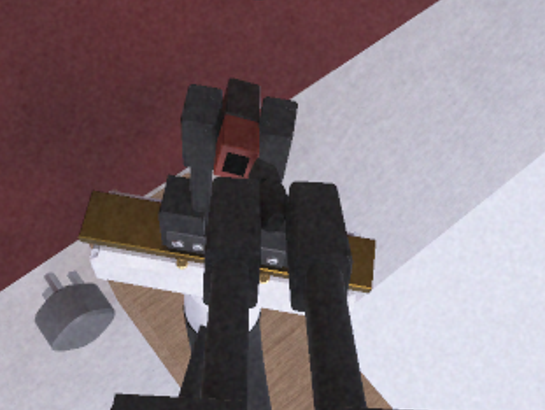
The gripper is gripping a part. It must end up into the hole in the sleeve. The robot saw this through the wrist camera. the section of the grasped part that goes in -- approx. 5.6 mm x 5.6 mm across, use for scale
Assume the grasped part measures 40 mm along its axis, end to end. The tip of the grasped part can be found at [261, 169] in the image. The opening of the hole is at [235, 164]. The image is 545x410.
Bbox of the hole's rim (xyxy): [221, 151, 250, 176]
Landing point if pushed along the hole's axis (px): [261, 165]
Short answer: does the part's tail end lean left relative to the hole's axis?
No
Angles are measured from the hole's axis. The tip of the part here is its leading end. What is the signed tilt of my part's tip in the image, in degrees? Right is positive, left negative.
-4°
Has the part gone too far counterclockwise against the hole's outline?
No
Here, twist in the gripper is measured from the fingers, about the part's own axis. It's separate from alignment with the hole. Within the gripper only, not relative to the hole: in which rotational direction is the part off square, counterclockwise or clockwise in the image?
Clockwise
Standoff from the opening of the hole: 2.3 mm
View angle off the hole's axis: 31°
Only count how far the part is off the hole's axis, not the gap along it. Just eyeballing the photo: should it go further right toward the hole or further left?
It should go further left.
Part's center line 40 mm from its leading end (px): [275, 222]
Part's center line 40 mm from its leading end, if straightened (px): [260, 264]
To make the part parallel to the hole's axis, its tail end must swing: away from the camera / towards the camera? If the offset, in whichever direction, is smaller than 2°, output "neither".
Away
